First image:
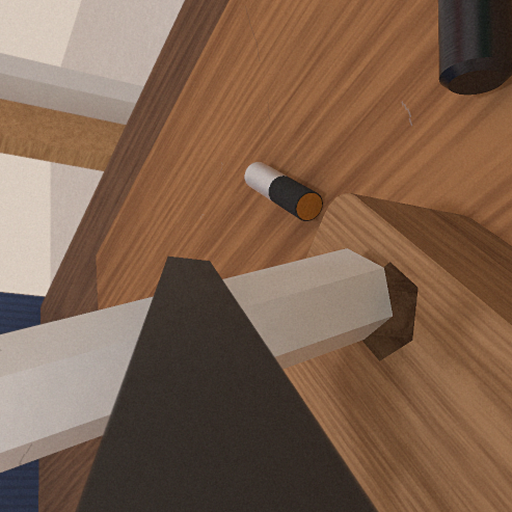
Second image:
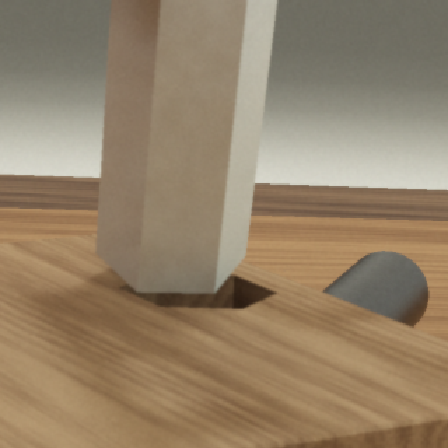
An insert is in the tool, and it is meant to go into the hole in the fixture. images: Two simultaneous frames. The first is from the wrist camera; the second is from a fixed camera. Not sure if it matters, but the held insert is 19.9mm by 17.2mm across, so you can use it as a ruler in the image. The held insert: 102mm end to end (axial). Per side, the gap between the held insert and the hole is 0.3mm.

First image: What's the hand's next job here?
Tilt the insert's tail end 17 degrees toward the top of the picture and 13 degrees further from the camera, pivoting on its tip. Twist it 4 degrees clockwise, as seen from its tail end. Shift the insert 0.3 cm toward the bottom of the picture and 0.6 cm nearer to the camera. Then guide it straight in.
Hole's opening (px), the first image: [384, 311]
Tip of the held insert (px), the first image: [355, 294]
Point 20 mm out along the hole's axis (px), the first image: [302, 301]
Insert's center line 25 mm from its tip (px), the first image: [268, 320]
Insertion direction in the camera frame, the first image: [0.92, 0.10, 0.37]
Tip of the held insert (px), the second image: [170, 254]
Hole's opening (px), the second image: [198, 290]
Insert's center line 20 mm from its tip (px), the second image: [183, 122]
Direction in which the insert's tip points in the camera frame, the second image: [-0.06, 0.78, 0.62]
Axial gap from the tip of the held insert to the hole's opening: 0.3 cm
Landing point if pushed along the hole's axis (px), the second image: [169, 278]
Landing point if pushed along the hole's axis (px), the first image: [368, 295]
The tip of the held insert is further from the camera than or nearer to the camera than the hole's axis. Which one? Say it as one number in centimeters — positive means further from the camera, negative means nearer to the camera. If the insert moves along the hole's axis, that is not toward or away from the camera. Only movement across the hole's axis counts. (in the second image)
0.5
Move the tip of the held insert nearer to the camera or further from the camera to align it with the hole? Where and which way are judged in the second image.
Nearer
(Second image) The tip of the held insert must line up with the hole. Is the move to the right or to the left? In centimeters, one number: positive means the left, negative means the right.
-0.4
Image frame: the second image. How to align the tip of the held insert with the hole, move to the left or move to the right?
Right
